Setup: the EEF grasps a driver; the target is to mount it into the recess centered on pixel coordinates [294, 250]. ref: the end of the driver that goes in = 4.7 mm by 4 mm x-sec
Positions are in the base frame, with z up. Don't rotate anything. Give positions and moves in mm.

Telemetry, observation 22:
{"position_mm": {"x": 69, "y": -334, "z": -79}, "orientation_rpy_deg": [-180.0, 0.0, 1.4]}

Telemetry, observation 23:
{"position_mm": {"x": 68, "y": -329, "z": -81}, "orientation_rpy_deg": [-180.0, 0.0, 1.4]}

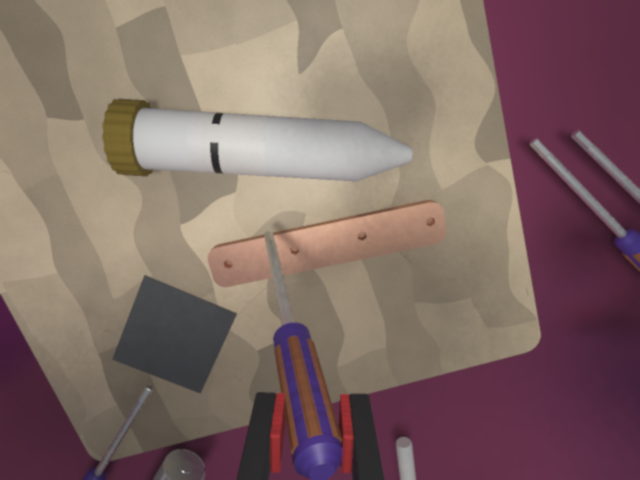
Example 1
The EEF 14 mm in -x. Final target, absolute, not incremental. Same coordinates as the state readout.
{"x": 54, "y": -329, "z": -81}
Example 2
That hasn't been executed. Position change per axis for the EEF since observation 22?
{"x": -1, "y": 5, "z": -2}
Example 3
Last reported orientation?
[-180.0, 0.0, 1.4]
